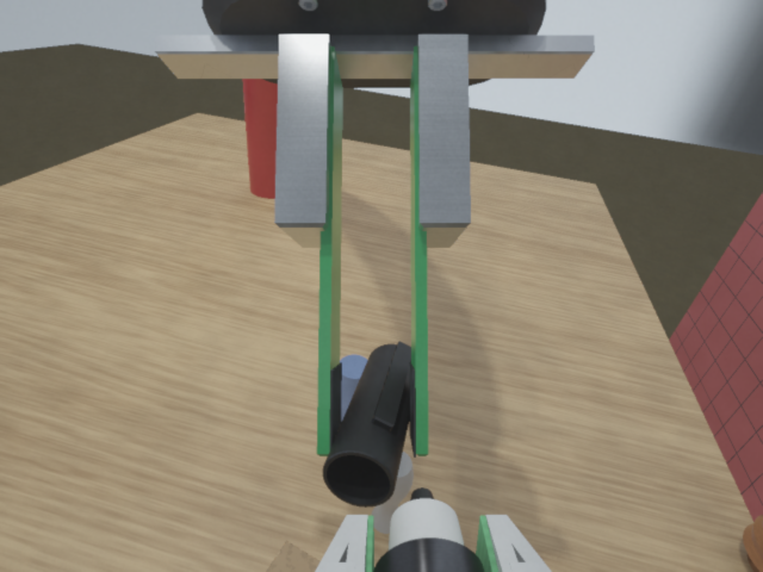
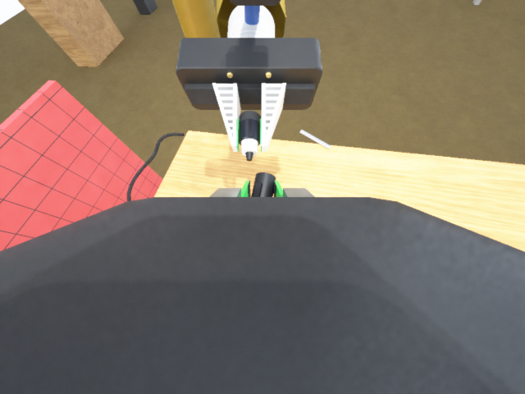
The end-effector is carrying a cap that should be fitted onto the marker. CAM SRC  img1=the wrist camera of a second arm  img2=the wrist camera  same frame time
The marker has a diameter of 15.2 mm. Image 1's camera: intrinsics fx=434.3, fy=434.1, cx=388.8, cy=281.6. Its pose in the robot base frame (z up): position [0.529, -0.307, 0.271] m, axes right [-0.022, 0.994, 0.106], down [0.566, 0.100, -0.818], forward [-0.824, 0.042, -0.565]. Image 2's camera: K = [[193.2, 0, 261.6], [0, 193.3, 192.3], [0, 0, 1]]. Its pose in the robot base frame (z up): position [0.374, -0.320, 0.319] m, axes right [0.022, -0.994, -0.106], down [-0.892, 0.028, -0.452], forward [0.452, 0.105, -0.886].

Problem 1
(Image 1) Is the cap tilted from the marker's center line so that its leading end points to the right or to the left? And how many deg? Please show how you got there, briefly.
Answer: Leading end at x=357, y=480
50 mm back along its center line: x=393, y=368
If it were straight, that would be at x=367, y=367
The difference has a component of 25.9 px to the right
At about 2.81 px/mm, that's 25.9 / 2.81 = 9.2 mm
Its tail end leans asin(9.2 / 50) = 11° that way, so its leading end points to the left
Answer: 11° left
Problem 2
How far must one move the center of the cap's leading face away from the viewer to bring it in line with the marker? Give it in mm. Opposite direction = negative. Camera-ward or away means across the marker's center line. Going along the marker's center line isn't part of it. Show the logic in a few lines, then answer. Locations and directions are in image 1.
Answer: Image 1: leading end at x=357, y=480, marker at x=421, y=495
Image 2: leading end at x=265, y=176, marker at x=249, y=160
Let g be the gap along the axis, d the offset away from image 1's camera, and s the offset to the right in image 1
s ≈ -14.9 mm
In image 1 it looks 4.2 mm out along the axis: 0.75 g - 0.65 d - 0.06 s = 4.2
In image 2 it looks 14.2 mm out along the axis: 0.91 g + 0.41 d + 0.03 s = 14.2
Solving: g = 12.1 mm, d = 8.9 mm
Answer: -8.9
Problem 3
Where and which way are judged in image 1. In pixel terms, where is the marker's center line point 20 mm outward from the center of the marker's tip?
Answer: x=416, y=430
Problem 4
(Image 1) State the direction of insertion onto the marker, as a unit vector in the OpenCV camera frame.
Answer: [0.00, 0.39, -0.92]
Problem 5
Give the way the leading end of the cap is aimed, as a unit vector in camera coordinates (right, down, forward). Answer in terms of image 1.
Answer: [-0.18, 0.39, -0.90]
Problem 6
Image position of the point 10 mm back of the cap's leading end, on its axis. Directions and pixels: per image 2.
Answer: x=264, y=186
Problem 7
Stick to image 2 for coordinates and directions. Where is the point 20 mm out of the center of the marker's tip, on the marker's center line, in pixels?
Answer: x=248, y=181
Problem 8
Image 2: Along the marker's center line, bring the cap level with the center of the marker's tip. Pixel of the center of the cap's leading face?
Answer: x=265, y=164
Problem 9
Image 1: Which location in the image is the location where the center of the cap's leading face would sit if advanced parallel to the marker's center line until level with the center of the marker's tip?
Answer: x=354, y=523
